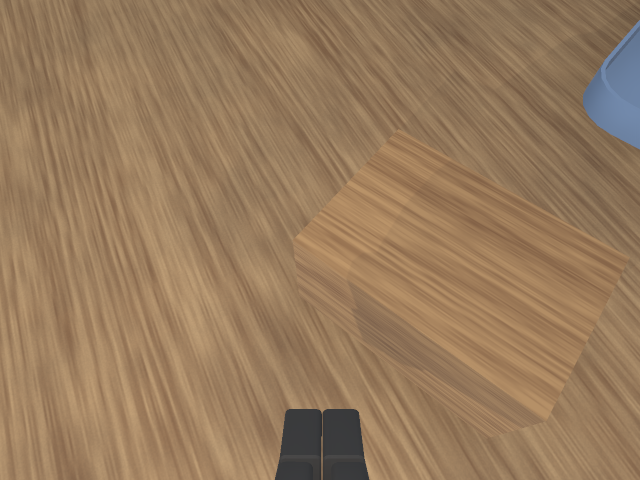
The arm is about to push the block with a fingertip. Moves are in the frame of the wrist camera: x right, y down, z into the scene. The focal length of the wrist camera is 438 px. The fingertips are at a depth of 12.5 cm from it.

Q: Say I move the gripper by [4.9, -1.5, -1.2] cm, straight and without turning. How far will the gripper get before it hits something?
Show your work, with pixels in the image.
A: Path of the gripper's tip: [322, 443] to [512, 405]
Height above the table: 4.3 cm to 6.1 cm
Nothing is in the way.
Answer: All the way
